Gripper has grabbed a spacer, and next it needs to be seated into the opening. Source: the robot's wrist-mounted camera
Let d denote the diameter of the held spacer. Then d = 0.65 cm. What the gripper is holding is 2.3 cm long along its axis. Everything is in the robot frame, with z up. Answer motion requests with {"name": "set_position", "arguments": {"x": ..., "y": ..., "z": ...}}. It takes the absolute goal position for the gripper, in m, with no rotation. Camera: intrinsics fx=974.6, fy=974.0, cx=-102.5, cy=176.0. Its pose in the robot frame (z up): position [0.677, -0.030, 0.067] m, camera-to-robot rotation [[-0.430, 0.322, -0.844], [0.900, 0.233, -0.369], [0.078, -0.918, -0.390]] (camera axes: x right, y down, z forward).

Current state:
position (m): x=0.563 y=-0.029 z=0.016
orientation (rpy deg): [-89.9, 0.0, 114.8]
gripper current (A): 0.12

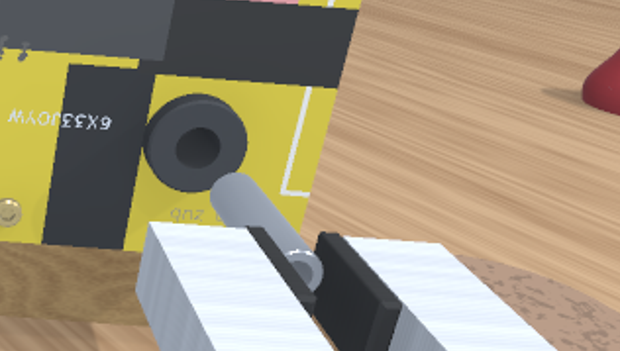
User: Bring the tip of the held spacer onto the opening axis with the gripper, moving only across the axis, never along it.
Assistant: {"name": "set_position", "arguments": {"x": 0.563, "y": -0.029, "z": 0.016}}
